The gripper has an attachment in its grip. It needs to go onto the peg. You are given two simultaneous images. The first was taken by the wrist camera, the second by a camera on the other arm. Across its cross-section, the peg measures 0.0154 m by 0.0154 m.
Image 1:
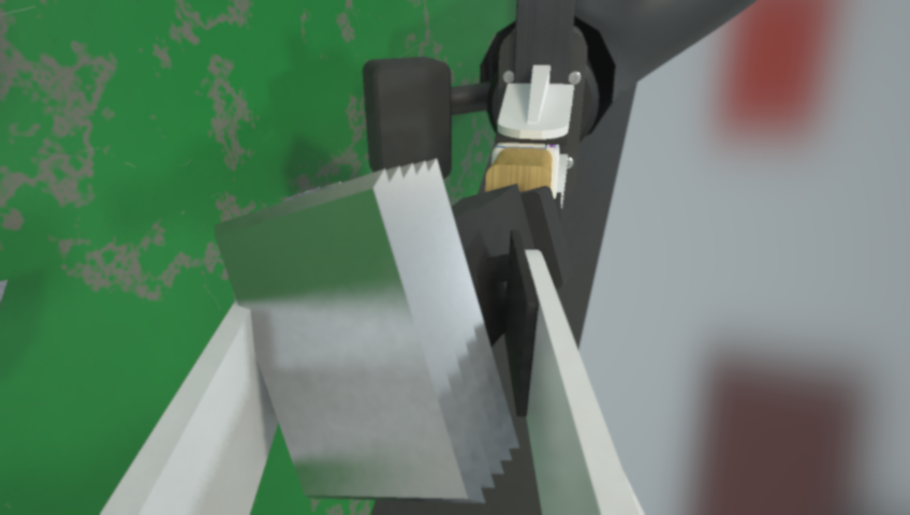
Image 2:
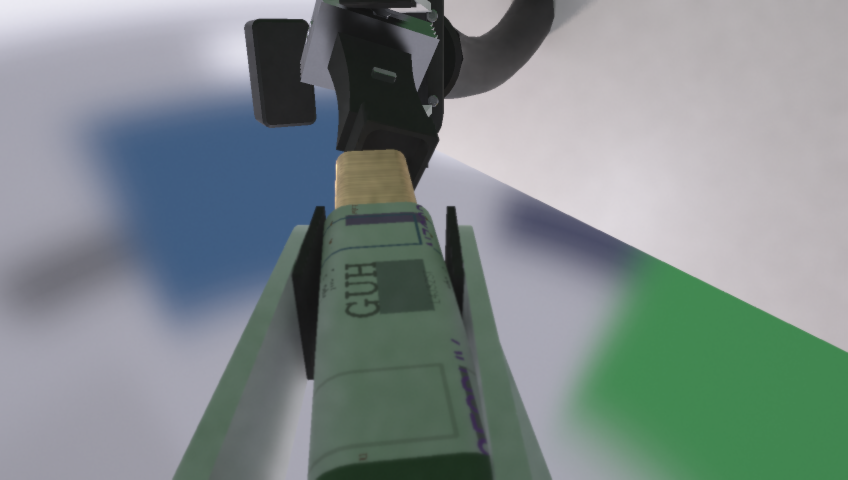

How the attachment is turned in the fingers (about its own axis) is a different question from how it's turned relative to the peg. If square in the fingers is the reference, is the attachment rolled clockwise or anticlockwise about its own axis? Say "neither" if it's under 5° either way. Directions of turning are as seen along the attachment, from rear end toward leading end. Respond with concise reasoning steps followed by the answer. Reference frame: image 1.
Across its leading end, its midline runs from (506, 195) to (530, 284)
Square in the fingers, that would run from (520, 194) to (517, 284)
So it's rolled about 18° anticlockwise
Answer: anticlockwise

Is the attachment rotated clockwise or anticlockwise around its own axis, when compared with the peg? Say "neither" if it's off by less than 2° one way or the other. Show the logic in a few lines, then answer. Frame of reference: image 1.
Across its leading end, its midline runs from (506, 195) to (530, 284)
Matched to the peg, that would run from (521, 194) to (516, 284)
So it's rolled about 20° anticlockwise
Answer: anticlockwise

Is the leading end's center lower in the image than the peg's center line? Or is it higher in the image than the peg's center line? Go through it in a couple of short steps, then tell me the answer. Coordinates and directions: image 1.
Leading end at (518, 240), peg at (517, 197)
Gap along the axis ≈ 16.6 mm
Pushed straight on, it lands at (523, 220)
Its miss has a component of 22.2 px toward the bottom of the picture
Scale that way ≈ 4.04 px/mm
Offset = 22.2 / 4.04 = 5.5 mm
Answer: lower

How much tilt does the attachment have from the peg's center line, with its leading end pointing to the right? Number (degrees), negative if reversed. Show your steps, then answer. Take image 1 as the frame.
Leading end at (518, 240)
50 mm back along its center line: (400, 317)
If it were straight, that would be at (495, 350)
The difference has a component of 97.7 px to the left
At about 7.22 px/mm, that's 97.7 / 7.22 = 13.5 mm
Its rear end leans asin(13.5 / 50) = 16° that way, so its leading end points to the right
Answer: +16

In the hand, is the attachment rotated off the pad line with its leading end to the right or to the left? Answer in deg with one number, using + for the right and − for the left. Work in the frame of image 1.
+27

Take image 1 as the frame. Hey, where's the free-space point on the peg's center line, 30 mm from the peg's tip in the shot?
(507, 233)

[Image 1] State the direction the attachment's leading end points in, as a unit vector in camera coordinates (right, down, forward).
[0.44, -0.25, 0.86]

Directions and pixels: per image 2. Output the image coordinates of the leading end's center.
(390, 160)

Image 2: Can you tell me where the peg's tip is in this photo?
(372, 182)

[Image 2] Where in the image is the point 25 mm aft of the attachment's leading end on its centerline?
(379, 106)

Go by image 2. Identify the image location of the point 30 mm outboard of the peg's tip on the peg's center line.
(367, 137)

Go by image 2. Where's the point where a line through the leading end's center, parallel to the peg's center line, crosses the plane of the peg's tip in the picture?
(396, 188)

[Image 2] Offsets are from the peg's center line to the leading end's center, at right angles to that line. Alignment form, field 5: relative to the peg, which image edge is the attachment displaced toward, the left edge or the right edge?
Right edge

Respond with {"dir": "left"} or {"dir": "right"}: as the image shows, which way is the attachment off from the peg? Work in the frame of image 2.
{"dir": "right"}
